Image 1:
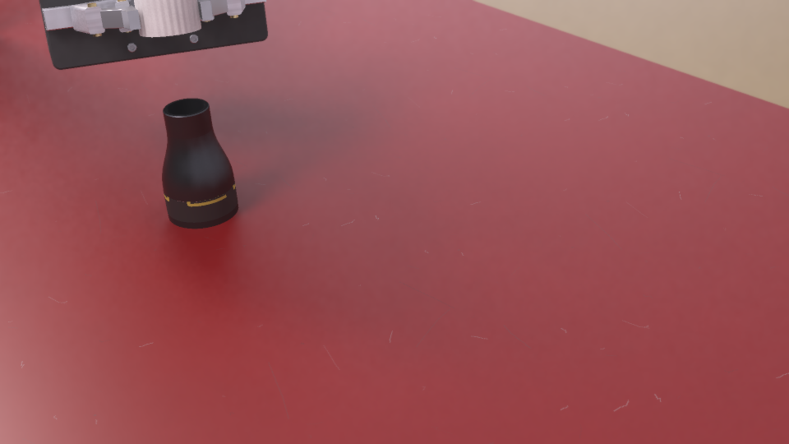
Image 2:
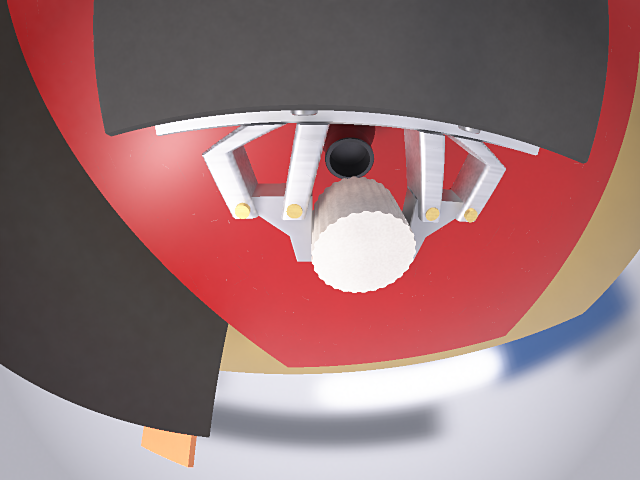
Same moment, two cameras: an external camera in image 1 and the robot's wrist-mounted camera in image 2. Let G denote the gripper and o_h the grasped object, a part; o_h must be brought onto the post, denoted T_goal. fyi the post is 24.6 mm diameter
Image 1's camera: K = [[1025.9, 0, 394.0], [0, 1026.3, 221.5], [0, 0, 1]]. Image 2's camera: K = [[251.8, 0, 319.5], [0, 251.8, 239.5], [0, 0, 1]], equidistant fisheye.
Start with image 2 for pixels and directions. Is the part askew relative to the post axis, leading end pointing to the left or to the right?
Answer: Left
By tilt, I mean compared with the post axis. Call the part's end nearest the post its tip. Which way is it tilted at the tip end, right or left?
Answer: left
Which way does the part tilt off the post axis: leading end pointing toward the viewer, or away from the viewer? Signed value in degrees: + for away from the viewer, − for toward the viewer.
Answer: 10
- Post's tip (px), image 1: (185, 107)
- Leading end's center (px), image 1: (170, 31)
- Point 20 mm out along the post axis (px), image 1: (179, 71)
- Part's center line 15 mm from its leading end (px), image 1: (166, 1)
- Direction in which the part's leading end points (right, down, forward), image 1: [0.08, 0.94, 0.34]
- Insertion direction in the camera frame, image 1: [0.05, 0.86, 0.50]
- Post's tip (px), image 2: (349, 160)
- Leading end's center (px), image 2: (355, 216)
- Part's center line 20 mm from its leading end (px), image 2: (363, 251)
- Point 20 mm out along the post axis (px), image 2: (353, 182)
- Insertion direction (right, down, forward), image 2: [0.02, -0.73, 0.68]
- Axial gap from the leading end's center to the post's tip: 42.1 mm
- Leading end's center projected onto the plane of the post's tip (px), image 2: (347, 159)
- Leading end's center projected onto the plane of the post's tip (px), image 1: (183, 107)
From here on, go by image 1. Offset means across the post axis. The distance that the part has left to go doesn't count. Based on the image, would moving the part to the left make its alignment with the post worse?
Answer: Yes
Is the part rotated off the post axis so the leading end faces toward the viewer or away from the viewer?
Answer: Toward
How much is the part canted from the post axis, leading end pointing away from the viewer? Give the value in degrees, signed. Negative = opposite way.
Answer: -10
